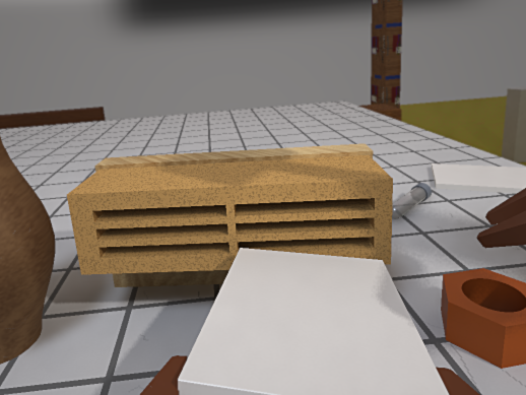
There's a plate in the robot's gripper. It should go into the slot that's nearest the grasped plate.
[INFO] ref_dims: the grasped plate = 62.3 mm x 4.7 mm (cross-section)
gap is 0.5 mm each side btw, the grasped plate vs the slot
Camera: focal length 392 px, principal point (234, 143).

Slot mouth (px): (304, 245)
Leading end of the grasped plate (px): (308, 258)
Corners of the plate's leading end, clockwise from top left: (240, 247), (382, 259), (381, 270), (239, 257)
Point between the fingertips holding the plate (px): (307, 366)
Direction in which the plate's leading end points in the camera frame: [0.18, -0.09, 0.98]
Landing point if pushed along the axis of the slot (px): (306, 249)
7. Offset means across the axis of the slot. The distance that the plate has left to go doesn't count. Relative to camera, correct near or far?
Near
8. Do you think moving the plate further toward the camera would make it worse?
No
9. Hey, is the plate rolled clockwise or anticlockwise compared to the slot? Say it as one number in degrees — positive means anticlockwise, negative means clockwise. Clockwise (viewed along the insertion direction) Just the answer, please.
-4
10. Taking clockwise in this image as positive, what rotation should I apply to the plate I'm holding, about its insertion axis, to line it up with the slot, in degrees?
-4°
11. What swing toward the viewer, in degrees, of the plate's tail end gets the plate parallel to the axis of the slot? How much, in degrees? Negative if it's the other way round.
-10
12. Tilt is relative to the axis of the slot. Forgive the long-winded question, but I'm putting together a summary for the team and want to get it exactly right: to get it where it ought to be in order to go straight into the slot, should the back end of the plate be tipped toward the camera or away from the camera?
Away
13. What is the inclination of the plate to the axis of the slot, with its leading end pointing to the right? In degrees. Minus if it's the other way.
5
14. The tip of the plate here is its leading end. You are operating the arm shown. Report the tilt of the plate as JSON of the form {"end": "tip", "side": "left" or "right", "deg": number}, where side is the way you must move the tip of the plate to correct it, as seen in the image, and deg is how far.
{"end": "tip", "side": "left", "deg": 5}
